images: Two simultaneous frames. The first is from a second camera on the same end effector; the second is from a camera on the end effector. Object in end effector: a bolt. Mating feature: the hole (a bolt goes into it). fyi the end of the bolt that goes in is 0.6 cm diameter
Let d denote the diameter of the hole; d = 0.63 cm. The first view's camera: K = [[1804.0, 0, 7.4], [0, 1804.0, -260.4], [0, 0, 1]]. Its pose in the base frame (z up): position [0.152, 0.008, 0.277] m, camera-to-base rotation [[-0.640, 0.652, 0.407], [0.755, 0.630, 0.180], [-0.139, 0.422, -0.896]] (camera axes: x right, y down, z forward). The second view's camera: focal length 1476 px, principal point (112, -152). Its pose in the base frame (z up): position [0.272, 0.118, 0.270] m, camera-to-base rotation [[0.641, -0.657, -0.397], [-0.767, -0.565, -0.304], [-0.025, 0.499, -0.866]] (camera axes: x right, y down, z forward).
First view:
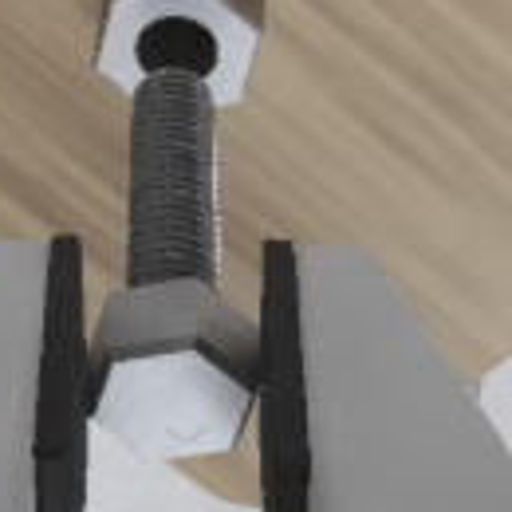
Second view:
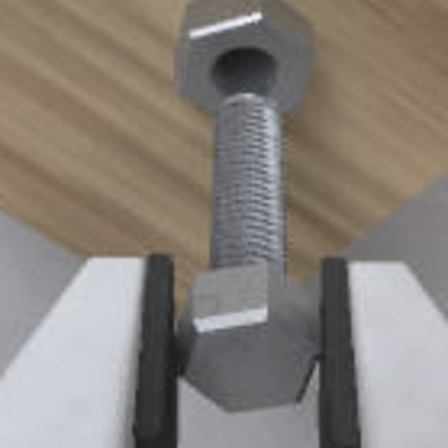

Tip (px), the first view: (172, 99)
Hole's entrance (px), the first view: (176, 51)
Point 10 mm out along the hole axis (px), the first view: (168, 133)
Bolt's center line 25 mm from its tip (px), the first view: (172, 367)
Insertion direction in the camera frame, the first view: [0.14, -0.42, 0.90]
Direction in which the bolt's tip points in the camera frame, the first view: [0.08, -0.46, 0.88]
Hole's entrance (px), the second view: (245, 74)
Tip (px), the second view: (248, 119)
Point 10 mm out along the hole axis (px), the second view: (251, 149)
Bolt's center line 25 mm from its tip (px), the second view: (247, 336)
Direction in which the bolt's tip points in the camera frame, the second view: [0.08, -0.46, 0.88]
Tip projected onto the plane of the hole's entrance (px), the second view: (244, 75)
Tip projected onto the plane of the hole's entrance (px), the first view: (177, 50)

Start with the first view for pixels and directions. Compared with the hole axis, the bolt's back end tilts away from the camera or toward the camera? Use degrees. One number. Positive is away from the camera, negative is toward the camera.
2.2

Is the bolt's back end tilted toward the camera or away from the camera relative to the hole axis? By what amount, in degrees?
Away, 2.2 degrees

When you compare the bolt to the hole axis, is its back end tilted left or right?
Right

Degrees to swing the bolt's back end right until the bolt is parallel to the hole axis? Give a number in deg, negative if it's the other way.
-3.4
